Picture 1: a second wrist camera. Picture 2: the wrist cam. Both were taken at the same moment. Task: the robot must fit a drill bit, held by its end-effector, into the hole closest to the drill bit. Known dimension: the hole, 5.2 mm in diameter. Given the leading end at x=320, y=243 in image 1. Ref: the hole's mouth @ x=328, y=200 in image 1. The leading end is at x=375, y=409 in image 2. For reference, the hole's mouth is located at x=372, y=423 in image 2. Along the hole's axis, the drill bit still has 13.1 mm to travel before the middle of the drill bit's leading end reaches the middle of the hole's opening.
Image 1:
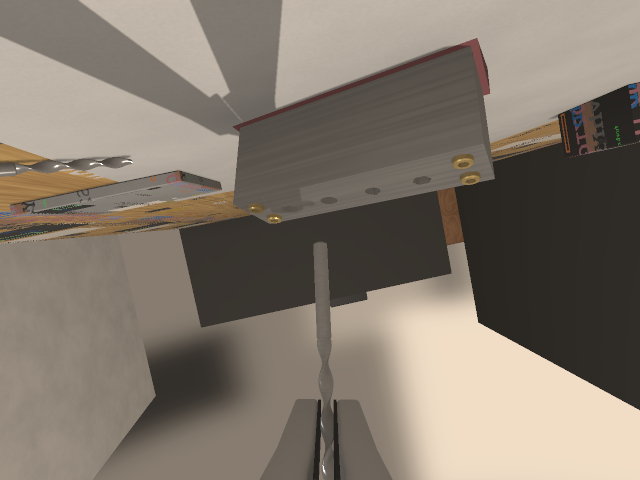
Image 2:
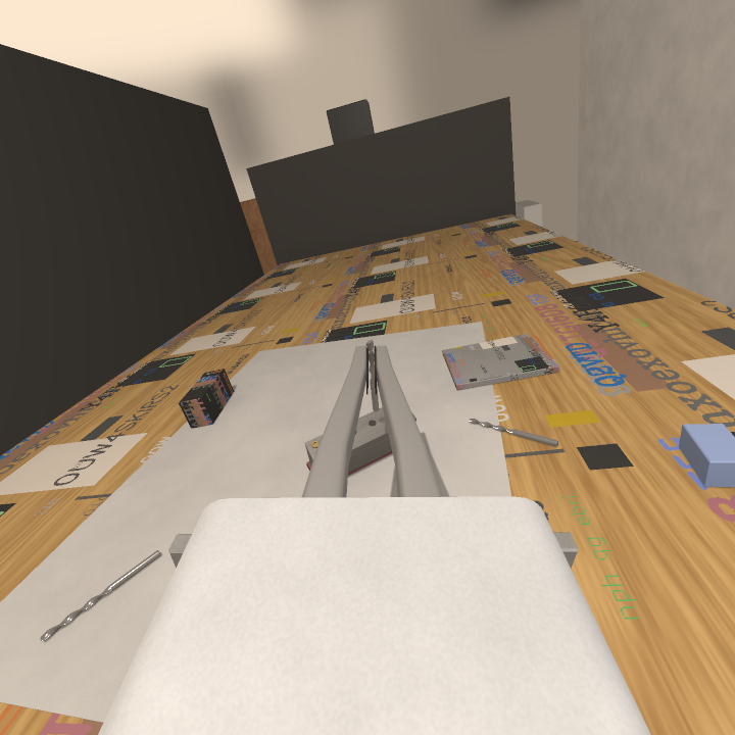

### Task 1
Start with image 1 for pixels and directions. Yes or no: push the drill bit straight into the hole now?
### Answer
No. Swing the drill bit's tail end 3° to the left, pivoting on its leading end. Move the drill bit 2.5 mm to the right and 2.0 mm toward the viewer. Then push it straight in.
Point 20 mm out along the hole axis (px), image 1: x=328, y=263
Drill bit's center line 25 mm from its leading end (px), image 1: x=323, y=328
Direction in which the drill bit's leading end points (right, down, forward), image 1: [-0.04, -0.95, 0.32]
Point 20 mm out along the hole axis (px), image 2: x=372, y=405
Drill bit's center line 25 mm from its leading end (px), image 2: x=373, y=385
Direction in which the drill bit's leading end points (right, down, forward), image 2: [0.07, 0.66, 0.74]
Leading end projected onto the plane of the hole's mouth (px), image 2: x=376, y=420
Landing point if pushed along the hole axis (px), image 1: x=320, y=203
